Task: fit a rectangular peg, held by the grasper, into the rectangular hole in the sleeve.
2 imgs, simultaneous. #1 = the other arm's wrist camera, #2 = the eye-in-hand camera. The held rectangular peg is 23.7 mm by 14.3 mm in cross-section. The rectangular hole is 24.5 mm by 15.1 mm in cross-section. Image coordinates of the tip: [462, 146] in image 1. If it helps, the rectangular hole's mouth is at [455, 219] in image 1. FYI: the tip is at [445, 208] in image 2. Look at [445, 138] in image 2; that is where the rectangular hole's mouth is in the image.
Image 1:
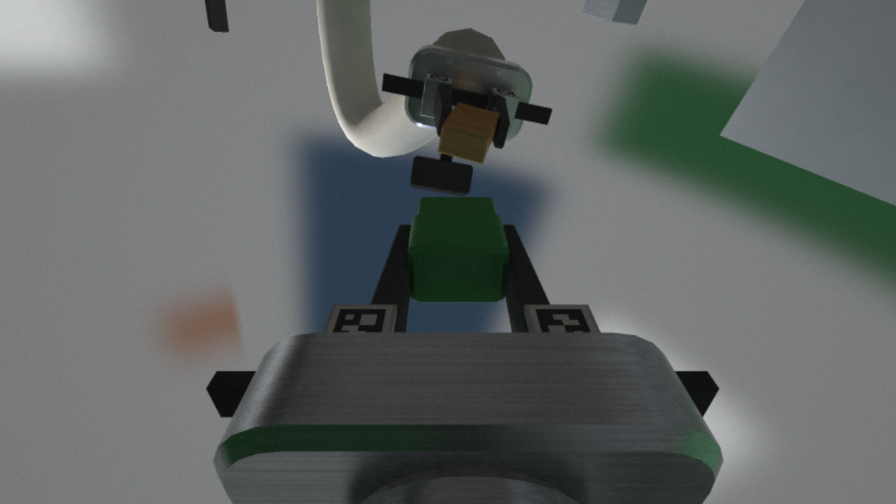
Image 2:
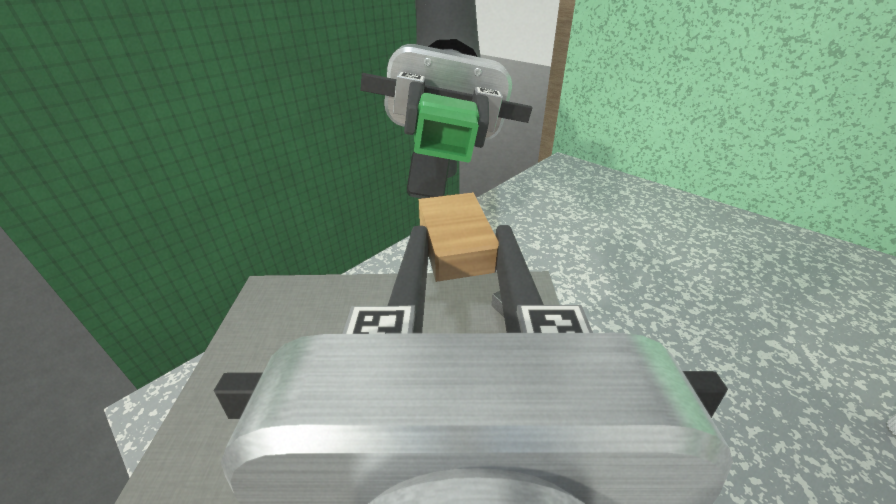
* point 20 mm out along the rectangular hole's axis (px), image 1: [455, 198]
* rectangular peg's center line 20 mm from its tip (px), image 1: [470, 131]
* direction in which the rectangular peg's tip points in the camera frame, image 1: [-0.24, 0.60, -0.76]
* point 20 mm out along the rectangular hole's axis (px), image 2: [445, 151]
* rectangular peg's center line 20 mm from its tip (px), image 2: [456, 236]
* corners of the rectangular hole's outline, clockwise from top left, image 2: [423, 119], [472, 128], [466, 156], [419, 148]
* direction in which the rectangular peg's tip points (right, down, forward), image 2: [-0.22, -0.63, 0.74]
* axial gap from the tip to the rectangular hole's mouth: 45 mm
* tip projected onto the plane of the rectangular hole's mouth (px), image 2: [446, 170]
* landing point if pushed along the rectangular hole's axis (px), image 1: [465, 182]

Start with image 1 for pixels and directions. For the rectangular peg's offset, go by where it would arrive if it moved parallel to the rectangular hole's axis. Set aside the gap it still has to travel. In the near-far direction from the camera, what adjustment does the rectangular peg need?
Move it farther from the camera.

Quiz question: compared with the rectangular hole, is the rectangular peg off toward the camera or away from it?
Toward it

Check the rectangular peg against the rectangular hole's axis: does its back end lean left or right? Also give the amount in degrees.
right, 14°

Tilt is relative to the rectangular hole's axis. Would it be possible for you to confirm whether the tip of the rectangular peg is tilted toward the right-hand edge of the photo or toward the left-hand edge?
It is tilted toward the left-hand edge.

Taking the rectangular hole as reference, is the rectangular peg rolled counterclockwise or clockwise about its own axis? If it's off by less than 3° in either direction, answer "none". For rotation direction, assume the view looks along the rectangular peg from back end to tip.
counterclockwise

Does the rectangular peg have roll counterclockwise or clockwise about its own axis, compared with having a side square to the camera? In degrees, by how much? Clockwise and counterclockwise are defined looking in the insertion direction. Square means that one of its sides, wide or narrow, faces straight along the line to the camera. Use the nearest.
clockwise, 15°

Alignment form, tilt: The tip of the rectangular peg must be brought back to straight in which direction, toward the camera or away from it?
The tip must be brought back 4° toward the camera.

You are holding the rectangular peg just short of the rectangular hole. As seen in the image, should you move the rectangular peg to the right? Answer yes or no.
No

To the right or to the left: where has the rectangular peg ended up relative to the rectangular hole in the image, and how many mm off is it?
To the right, 5 mm
